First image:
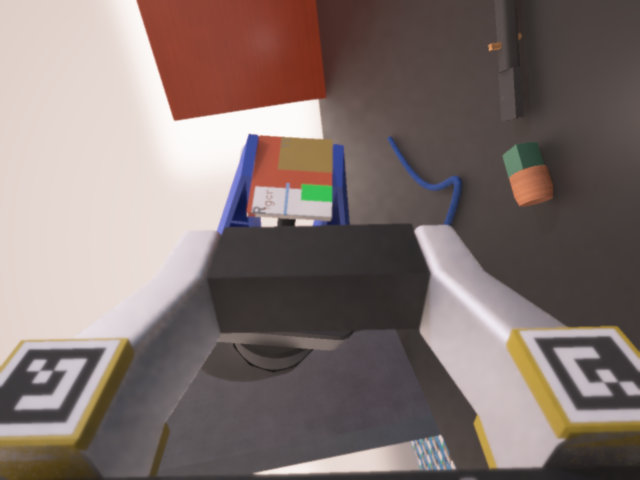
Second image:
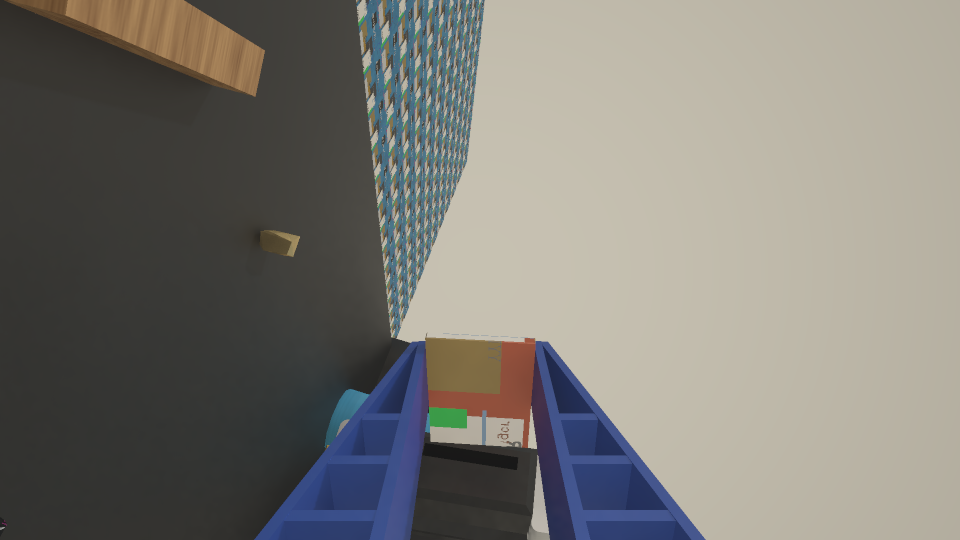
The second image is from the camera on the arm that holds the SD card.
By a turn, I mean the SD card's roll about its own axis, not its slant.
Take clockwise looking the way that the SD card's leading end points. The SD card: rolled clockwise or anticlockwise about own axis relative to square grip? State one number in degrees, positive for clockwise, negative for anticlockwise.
4
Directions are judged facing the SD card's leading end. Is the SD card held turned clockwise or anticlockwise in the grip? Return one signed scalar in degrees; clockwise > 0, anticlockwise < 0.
-4
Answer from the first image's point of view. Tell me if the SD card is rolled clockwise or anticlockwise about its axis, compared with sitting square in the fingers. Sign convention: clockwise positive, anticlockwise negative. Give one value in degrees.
-4
